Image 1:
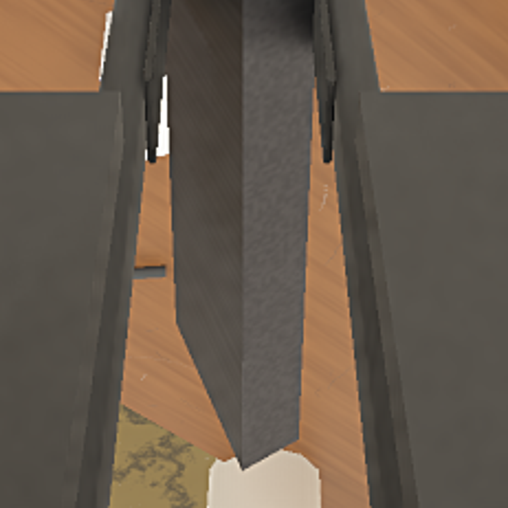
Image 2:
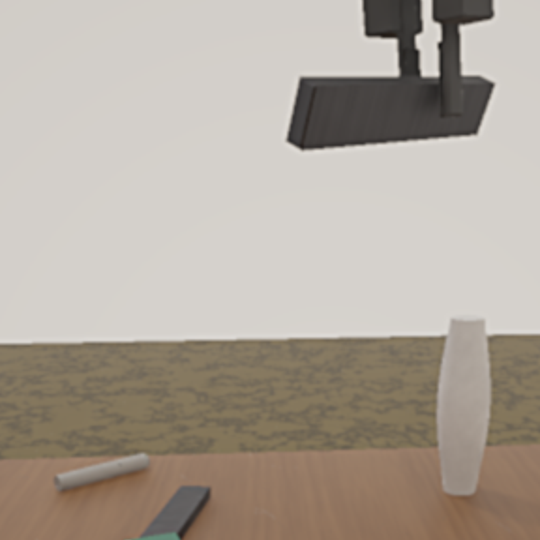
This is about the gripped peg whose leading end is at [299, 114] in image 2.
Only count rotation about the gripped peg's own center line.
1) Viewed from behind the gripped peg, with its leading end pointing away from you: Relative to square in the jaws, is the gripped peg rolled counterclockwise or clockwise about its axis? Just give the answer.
counterclockwise
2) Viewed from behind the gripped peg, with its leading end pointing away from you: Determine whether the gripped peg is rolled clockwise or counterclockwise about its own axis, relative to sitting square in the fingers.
counterclockwise
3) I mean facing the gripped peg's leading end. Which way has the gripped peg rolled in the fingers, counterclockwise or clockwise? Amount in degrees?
clockwise, 27°
